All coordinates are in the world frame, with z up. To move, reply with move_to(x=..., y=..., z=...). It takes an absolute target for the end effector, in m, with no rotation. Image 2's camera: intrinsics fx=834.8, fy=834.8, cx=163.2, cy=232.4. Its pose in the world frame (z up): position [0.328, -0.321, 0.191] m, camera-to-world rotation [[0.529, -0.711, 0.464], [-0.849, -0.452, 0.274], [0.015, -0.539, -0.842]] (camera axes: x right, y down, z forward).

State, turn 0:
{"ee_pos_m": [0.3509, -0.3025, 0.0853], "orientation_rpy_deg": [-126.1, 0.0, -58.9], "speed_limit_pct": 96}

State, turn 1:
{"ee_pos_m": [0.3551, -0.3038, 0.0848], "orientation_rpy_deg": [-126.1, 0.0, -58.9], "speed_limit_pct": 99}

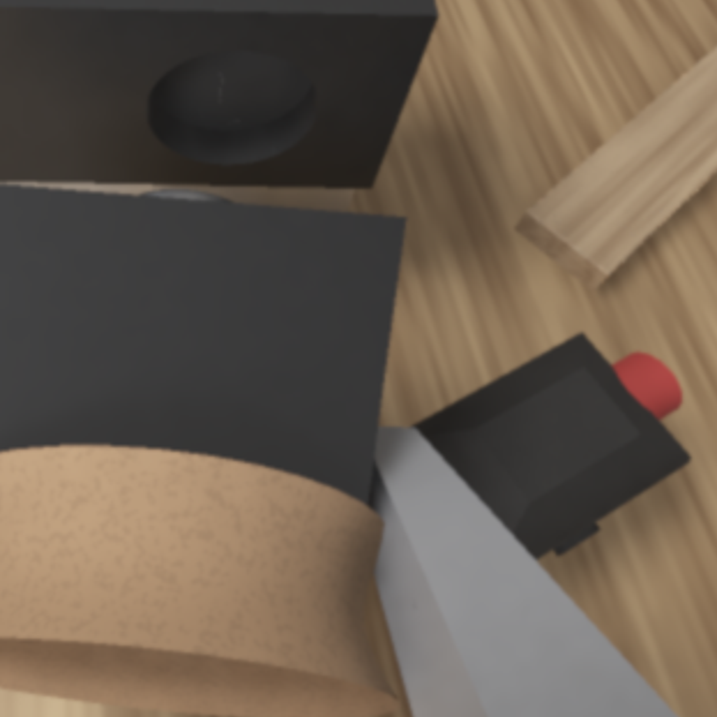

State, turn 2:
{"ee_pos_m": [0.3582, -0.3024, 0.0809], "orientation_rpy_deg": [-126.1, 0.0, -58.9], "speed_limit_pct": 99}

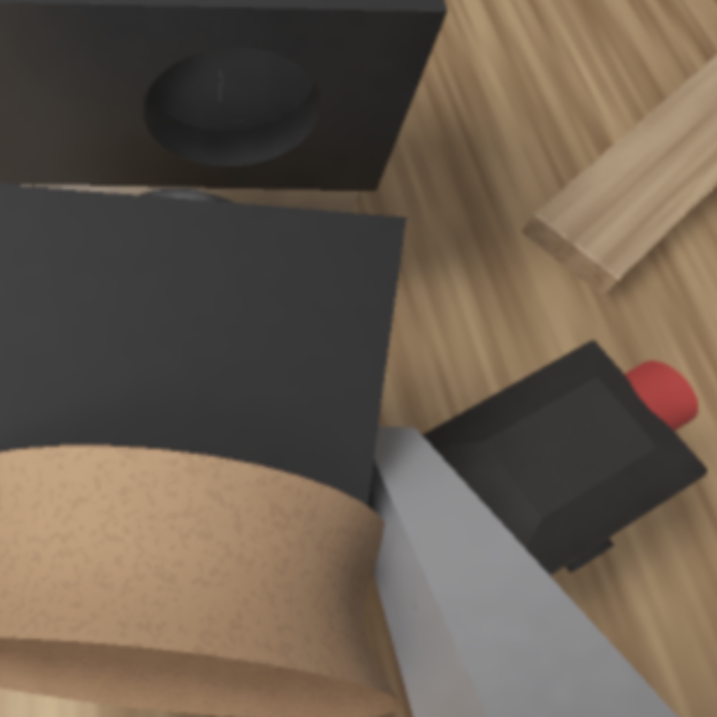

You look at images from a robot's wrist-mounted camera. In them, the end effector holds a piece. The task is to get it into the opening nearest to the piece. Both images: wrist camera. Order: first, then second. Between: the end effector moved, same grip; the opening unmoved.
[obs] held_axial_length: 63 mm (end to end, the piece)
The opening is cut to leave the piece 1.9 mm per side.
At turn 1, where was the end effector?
[0.3551, -0.3038, 0.0848]
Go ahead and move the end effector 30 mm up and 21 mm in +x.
move_to(x=0.3792, y=-0.3024, z=0.1109)
